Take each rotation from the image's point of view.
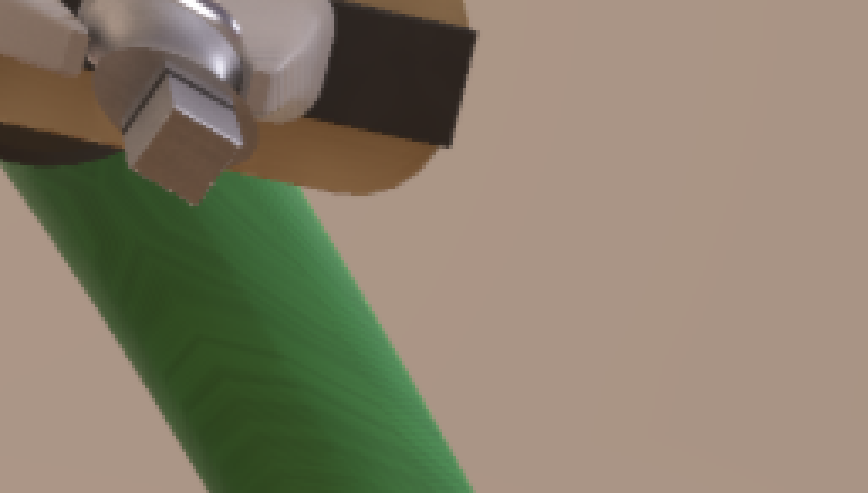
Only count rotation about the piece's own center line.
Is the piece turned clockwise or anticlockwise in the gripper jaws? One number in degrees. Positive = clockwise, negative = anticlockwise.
19
